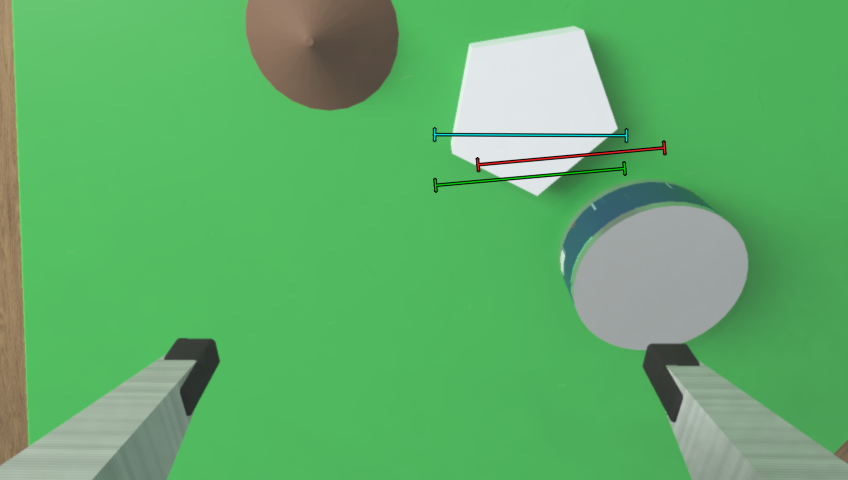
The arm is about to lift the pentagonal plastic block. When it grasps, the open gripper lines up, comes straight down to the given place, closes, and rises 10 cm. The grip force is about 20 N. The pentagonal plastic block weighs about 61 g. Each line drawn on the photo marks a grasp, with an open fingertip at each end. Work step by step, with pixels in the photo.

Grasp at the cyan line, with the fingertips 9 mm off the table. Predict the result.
Open fingertips: [434, 134] and [626, 135]
Way in: clear.
The fingers overlap it by 8 mm from their tips.
Width at the pads: 65 mm
Once gripped, the pads press on it about 20° from head-on.
Weight: about 61 g
Center of mass: [529, 110], 12 mm horizontally from the middle of where it's gripped
The pads can hold that.
Answer: It's held firmly, and lifts cleanly.
